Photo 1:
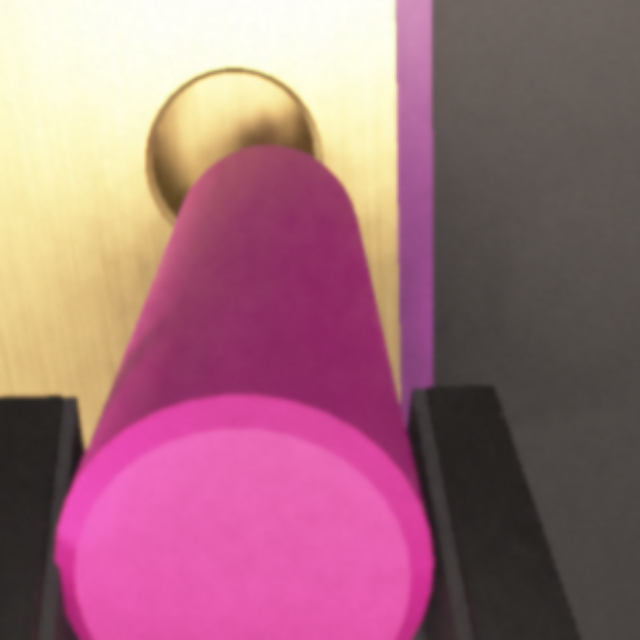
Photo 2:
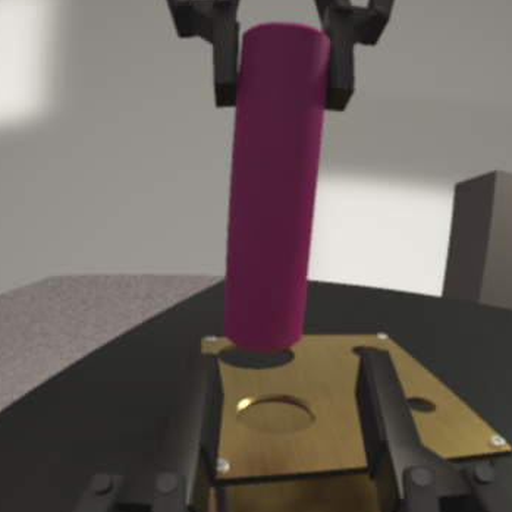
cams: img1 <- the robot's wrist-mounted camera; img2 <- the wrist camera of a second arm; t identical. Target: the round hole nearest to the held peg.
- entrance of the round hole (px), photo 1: (233, 163)
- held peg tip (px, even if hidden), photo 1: (267, 238)
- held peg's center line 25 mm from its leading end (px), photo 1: (265, 276)
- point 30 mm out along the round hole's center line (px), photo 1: (233, 200)
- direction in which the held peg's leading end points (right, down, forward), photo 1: [0.05, -0.49, 0.87]
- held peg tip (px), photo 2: (262, 338)
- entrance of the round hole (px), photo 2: (275, 412)
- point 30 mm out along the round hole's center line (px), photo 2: (278, 346)
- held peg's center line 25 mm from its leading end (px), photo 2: (266, 279)
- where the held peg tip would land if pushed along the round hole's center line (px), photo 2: (261, 405)
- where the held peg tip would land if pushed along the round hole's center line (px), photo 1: (264, 196)
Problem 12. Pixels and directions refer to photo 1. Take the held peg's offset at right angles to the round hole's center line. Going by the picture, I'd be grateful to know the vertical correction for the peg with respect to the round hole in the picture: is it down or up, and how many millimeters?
Up, 6 mm
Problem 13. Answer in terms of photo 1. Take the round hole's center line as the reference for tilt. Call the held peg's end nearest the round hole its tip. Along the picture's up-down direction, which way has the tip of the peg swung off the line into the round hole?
Downward
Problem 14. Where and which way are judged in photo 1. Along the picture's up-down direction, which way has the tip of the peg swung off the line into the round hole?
Downward
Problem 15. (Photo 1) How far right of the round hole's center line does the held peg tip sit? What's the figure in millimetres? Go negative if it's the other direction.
6
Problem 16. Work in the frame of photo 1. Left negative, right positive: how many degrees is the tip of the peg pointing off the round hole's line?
2°
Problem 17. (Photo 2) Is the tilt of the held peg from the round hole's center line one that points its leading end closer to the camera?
no
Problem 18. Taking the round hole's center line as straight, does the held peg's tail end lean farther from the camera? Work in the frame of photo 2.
no
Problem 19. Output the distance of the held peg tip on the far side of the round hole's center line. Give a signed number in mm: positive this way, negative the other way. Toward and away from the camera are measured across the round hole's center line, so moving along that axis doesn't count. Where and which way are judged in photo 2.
6
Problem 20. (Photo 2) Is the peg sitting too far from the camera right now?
Yes
